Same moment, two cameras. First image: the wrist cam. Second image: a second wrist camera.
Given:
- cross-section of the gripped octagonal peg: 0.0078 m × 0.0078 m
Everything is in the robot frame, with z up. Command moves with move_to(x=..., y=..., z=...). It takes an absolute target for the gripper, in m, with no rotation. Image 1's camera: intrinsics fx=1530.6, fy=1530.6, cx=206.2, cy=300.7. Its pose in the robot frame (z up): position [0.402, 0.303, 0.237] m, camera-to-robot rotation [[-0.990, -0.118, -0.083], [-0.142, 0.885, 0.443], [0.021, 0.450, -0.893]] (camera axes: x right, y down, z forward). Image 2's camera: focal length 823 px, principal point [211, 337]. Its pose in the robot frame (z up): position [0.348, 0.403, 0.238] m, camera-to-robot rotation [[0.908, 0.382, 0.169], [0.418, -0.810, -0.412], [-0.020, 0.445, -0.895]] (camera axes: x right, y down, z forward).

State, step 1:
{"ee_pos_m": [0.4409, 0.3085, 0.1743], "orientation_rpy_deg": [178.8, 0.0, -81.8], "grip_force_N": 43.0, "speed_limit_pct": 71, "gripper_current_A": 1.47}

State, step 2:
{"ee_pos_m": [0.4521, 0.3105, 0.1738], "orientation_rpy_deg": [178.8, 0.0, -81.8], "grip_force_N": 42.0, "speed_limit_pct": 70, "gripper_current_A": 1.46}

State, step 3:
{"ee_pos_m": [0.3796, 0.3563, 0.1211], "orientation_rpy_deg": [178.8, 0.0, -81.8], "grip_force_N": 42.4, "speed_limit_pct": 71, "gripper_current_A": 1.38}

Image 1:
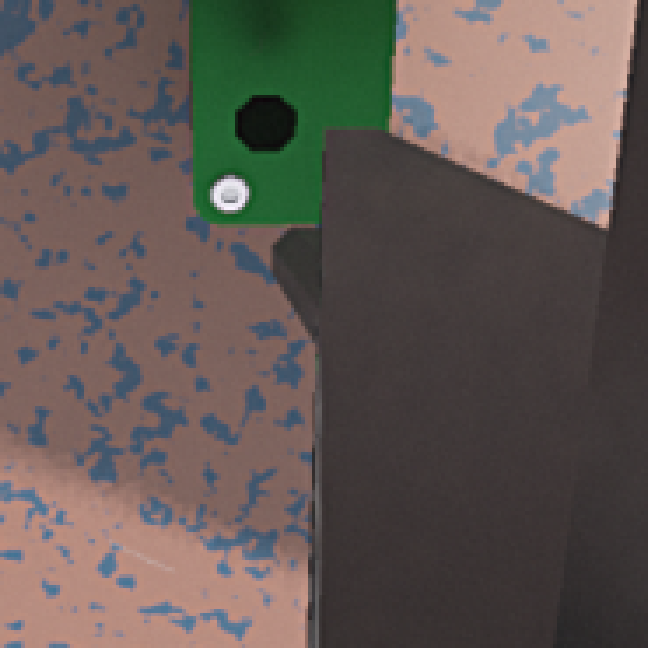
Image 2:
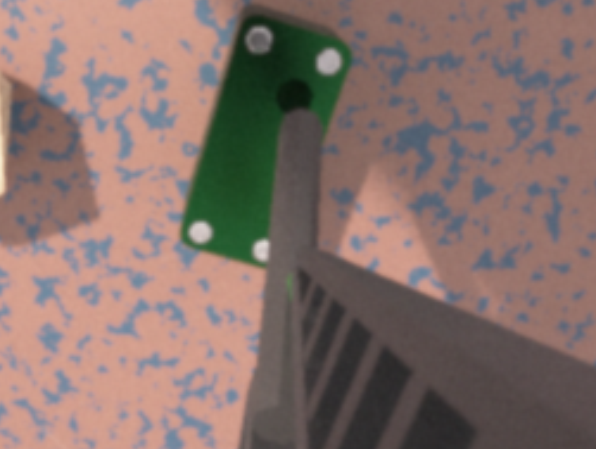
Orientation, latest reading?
[178.8, 0.0, -81.8]

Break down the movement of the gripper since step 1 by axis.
[-0.0613, 0.0478, -0.0532]

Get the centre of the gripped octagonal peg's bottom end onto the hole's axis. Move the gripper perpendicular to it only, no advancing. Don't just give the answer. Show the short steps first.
Now at [0.3796, 0.3563, 0.1211]
Move by [0.0023, -0.0010, 0.0000]
x: 0.3796 + 0.0023 = 0.3819
y: 0.3563 - 0.0010 = 0.3553
z: 0.1211 + 0.0000 = 0.1211
Answer: move_to(x=0.3819, y=0.3553, z=0.1211)

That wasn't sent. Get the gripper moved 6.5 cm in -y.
move_to(x=0.3796, y=0.2913, z=0.1211)
